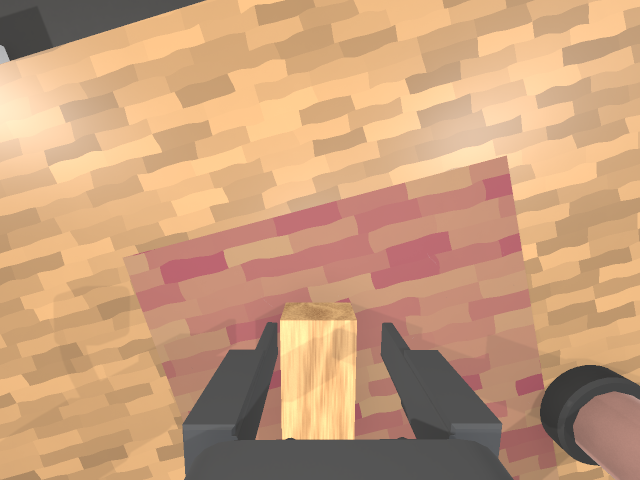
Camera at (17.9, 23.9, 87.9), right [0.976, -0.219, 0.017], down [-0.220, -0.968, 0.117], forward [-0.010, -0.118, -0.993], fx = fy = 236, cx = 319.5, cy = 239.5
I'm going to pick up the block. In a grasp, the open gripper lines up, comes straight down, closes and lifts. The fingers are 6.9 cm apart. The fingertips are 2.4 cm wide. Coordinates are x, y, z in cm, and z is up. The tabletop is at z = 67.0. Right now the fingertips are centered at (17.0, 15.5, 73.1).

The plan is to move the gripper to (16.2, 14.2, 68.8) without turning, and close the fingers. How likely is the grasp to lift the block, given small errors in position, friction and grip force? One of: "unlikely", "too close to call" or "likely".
likely

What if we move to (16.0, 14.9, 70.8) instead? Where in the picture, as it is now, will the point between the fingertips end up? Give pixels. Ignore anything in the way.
(317, 332)

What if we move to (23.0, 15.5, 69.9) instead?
(401, 301)

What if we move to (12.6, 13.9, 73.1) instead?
(271, 374)

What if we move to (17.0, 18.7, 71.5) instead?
(318, 286)

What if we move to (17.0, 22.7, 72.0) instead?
(305, 232)

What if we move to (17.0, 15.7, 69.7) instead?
(326, 314)

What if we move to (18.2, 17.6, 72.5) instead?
(340, 302)

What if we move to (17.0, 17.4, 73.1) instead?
(323, 312)
